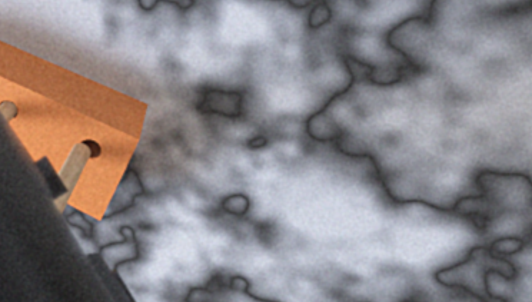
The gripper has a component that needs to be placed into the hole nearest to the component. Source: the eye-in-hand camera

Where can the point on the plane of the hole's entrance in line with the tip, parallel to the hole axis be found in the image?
[82, 149]
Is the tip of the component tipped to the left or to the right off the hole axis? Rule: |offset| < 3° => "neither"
neither
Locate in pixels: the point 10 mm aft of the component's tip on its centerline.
[70, 171]
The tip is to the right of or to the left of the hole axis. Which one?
Left
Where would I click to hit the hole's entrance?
[90, 149]
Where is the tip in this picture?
[81, 151]
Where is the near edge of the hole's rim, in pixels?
[93, 141]
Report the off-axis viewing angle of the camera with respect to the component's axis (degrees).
33.2
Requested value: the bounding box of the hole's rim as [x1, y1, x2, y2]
[80, 139, 100, 158]
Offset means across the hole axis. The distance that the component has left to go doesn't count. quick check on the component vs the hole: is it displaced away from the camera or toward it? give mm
away from the camera, 1.1 mm
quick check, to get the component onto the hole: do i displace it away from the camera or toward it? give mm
toward the camera, 1.1 mm
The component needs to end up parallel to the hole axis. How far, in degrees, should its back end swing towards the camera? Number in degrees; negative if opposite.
2.2
